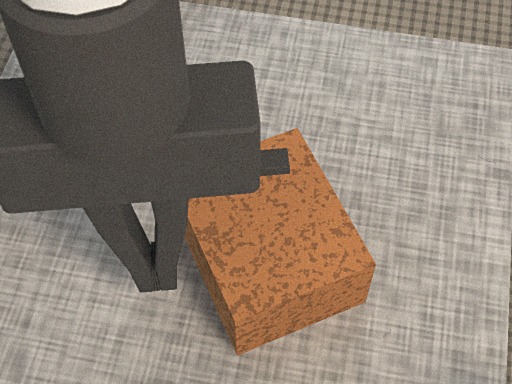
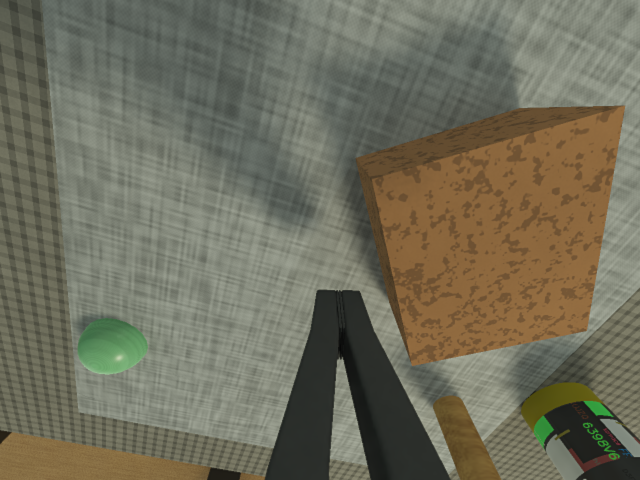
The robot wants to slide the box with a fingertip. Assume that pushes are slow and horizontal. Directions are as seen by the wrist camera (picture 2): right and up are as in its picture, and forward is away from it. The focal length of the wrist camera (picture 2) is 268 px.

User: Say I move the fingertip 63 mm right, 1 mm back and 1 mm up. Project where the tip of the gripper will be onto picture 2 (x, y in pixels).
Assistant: [473, 302]

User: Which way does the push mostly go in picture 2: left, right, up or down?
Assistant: right

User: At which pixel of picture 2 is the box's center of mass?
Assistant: [464, 239]

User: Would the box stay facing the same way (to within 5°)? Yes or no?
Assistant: No
